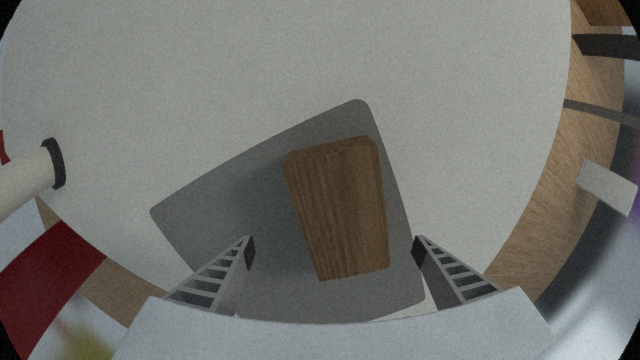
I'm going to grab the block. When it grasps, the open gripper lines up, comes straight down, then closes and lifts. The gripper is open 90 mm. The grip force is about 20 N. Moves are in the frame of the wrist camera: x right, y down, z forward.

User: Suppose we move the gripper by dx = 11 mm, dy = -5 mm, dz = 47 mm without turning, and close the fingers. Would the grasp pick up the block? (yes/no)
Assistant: yes
